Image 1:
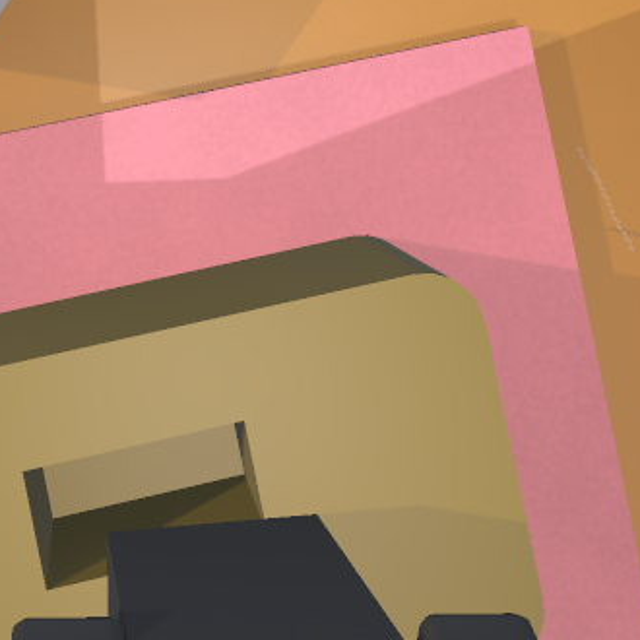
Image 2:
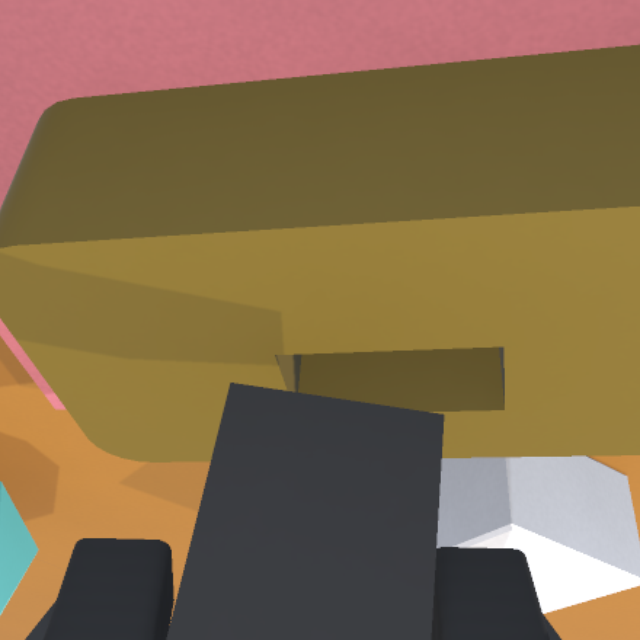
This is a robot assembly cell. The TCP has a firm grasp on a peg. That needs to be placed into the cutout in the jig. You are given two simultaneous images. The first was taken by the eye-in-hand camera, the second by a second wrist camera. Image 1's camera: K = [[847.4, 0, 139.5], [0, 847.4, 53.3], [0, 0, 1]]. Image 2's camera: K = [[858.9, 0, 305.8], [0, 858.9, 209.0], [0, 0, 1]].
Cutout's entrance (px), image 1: (146, 504)
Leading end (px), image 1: (214, 573)
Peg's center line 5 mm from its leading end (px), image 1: (228, 608)
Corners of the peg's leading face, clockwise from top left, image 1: (106, 532), (316, 514), (318, 614), (107, 635)
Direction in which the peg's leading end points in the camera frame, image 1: [-0.14, 0.04, 0.99]
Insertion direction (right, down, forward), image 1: [-0.05, 0.02, 1.00]
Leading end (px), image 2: (334, 422)
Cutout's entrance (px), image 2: (392, 383)
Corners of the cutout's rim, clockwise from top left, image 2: (274, 355), (504, 346), (504, 410), (296, 415)
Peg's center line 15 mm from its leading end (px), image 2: (308, 590)
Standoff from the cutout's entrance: 6.4 mm
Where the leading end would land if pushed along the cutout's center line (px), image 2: (337, 362)
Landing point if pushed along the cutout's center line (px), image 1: (205, 534)
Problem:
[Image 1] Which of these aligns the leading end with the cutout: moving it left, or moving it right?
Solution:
Left
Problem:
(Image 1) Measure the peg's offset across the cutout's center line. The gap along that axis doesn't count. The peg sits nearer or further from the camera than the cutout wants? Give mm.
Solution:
Further, 3.9 mm.
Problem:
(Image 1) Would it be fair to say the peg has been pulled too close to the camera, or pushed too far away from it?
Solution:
pushed
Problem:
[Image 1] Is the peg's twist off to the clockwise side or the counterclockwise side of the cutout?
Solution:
clockwise
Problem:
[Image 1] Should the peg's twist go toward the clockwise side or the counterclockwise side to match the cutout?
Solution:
counterclockwise
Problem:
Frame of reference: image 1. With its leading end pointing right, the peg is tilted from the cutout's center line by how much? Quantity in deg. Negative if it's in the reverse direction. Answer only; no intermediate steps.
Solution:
-5
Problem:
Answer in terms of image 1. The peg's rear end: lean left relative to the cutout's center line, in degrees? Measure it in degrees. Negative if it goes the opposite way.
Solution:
-5
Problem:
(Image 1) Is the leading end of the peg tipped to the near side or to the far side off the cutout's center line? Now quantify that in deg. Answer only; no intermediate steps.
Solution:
0°
